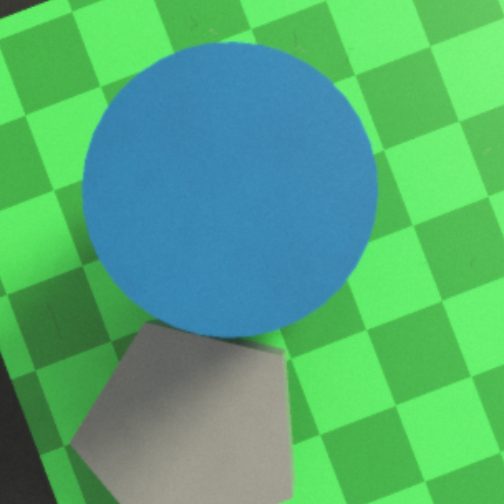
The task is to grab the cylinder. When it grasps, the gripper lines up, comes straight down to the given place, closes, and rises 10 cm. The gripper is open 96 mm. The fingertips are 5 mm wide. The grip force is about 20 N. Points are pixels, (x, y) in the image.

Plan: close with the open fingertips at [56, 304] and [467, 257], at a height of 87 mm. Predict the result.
It slips out as the fingers close.
